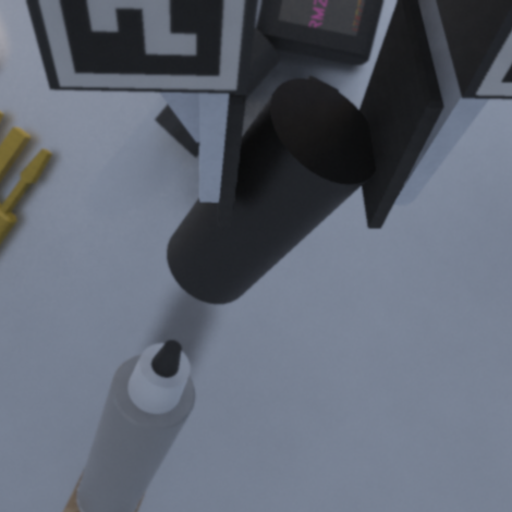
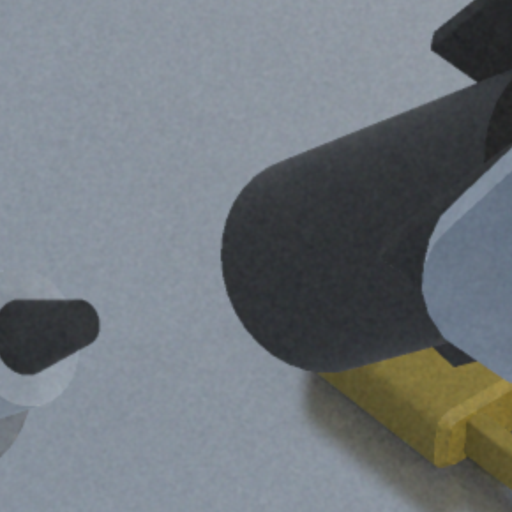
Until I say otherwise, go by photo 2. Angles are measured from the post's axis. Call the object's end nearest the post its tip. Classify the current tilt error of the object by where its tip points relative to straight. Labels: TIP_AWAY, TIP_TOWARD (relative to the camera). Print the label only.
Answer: TIP_AWAY
